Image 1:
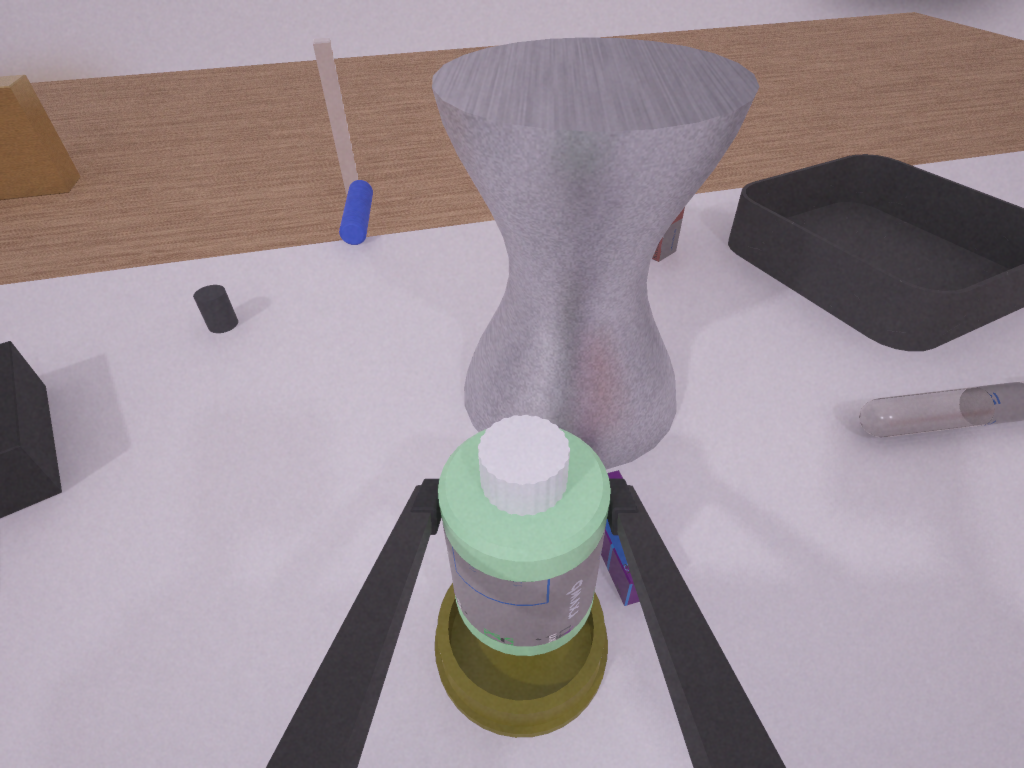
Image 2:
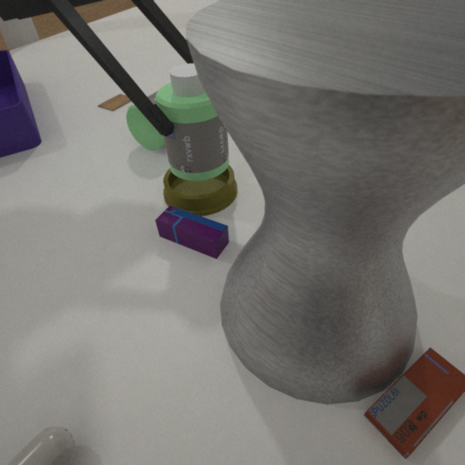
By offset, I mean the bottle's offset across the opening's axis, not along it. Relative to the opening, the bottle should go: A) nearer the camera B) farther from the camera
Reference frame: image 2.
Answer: B

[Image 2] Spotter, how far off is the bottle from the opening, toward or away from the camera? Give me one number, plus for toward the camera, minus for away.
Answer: +4.6 mm

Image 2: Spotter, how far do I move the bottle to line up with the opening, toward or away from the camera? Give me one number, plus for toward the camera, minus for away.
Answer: -4.6 mm

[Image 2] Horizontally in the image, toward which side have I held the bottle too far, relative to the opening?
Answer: The right.

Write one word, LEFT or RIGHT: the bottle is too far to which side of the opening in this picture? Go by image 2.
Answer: RIGHT

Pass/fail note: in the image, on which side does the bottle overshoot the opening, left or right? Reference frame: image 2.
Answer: Right
